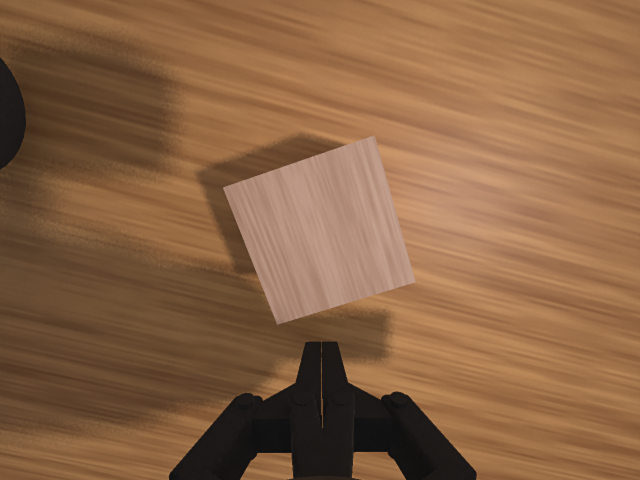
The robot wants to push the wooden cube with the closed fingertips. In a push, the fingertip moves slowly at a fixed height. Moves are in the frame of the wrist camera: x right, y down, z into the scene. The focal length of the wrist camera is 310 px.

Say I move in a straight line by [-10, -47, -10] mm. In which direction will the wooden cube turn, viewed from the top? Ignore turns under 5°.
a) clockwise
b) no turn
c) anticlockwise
a
